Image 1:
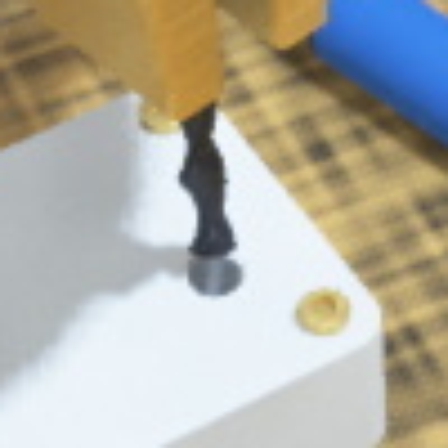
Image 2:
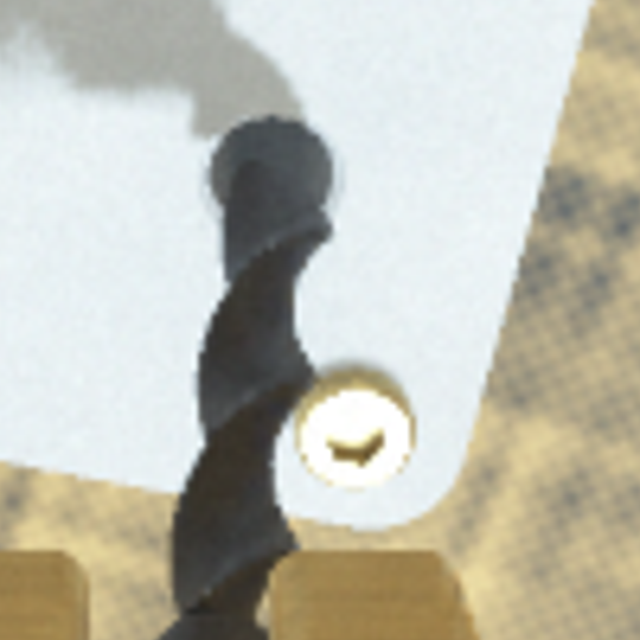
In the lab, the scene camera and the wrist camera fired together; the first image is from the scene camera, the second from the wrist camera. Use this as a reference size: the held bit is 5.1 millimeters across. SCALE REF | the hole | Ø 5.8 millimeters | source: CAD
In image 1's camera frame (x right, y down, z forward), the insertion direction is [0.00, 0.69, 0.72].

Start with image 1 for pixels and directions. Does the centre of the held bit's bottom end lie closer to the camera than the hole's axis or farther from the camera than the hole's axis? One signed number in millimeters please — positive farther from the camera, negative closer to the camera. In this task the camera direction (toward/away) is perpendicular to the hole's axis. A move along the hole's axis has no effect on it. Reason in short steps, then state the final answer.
Image 1: leading end at (212, 248), hole at (214, 272)
Image 2: leading end at (282, 198), hole at (271, 178)
Let g be the gap along the axis, d the offset away from image 1's camera, and s the offset to the right in image 1
s ≈ 0.0 mm
In image 1 it looks 2.5 mm out along the axis: 0.65 g + 0.76 d = 2.5
In image 2 it looks 0.9 mm out along the axis: 0.41 g - 0.69 d + 0.59 s = 0.9
Solving: g = 3.2 mm, d = 0.6 mm
So: 0.6

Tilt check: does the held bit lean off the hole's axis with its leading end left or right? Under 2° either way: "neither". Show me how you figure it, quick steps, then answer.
Leading end at (212, 248)
20 mm back along its center line: (195, 136)
If it were straight, that would be at (199, 118)
The difference has a component of 5.2 px left
At about 10.01 px/mm, that's 5.2 / 10.01 = 0.5 mm
Its back end leans asin(0.5 / 20) = 1° that way, so its leading end points right
So: neither

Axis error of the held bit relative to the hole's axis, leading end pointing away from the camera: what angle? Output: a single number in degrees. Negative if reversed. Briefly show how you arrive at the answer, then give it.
Leading end at (212, 248)
20 mm back along its center line: (195, 136)
If it were straight, that would be at (199, 118)
The difference has a component of 16.0 px closer to the camera
At about 7.27 px/mm, that's 16.0 / 7.27 = 2.2 mm
Its back end leans asin(2.2 / 20) = 6° that way, so its leading end points farther from the camera
So: 6
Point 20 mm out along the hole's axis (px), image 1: (201, 144)
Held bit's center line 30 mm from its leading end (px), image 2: (231, 568)
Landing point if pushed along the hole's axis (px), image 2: (280, 169)
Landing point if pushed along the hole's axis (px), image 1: (214, 268)
